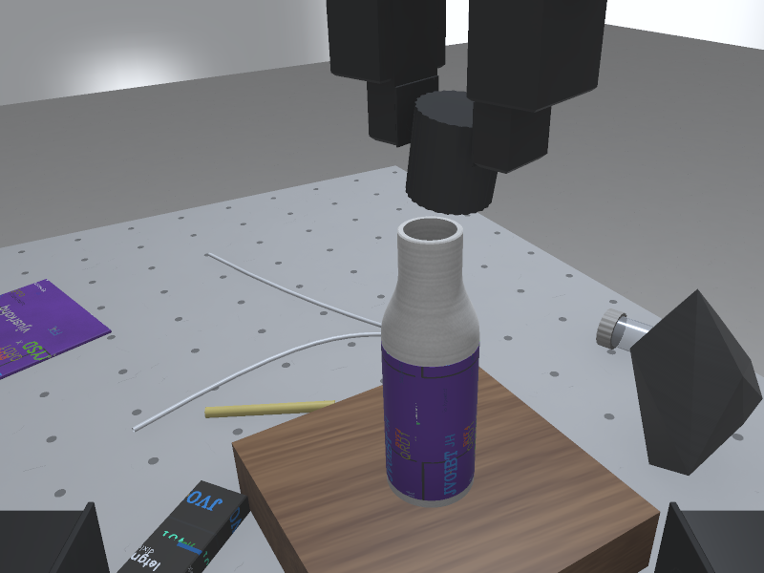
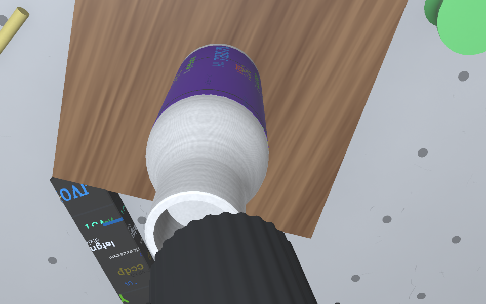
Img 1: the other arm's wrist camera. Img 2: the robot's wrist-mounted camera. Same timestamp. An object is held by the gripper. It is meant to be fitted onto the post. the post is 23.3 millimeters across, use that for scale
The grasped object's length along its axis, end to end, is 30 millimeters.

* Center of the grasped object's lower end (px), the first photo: (448, 192)
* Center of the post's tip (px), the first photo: (430, 228)
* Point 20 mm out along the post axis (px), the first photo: (430, 174)
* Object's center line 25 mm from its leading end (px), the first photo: (459, 122)
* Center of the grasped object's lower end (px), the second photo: (224, 274)
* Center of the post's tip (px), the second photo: (195, 236)
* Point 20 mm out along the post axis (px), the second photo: (186, 297)
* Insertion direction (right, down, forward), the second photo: [0.00, -0.42, 0.91]
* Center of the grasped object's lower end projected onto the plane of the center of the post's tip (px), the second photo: (226, 232)
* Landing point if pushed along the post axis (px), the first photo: (448, 233)
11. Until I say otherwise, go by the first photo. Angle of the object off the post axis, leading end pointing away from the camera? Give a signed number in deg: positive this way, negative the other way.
7.0
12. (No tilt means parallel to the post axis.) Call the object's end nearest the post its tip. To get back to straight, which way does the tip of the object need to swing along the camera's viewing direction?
Toward the camera
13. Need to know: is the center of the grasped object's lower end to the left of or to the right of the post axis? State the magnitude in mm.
Right, 6 mm
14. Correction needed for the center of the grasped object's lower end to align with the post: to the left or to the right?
Left
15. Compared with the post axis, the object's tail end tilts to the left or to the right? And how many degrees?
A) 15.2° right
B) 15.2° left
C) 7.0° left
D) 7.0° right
D
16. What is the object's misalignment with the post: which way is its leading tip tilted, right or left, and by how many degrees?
Left, 7.0 degrees
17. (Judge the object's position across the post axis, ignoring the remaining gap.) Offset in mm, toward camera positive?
4 mm
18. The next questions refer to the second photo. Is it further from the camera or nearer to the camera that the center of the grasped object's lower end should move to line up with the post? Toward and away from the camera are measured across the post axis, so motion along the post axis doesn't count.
Further
